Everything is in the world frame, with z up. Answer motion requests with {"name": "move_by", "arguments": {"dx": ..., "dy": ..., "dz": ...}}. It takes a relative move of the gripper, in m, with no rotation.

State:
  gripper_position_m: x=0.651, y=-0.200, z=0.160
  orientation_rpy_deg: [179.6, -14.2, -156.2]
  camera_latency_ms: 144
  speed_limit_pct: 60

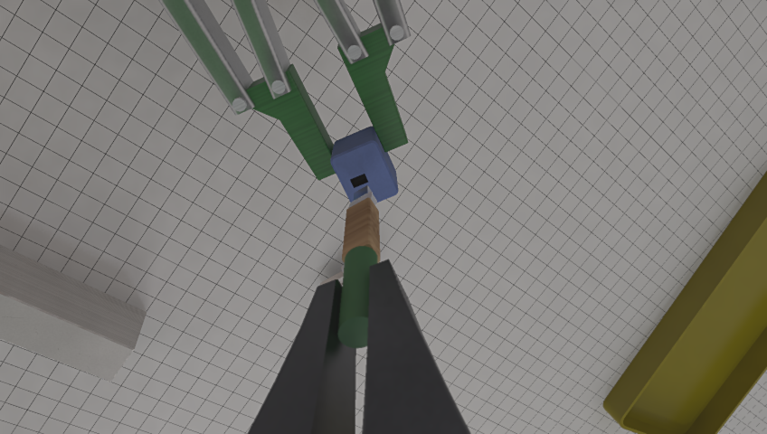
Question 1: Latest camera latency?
144 ms
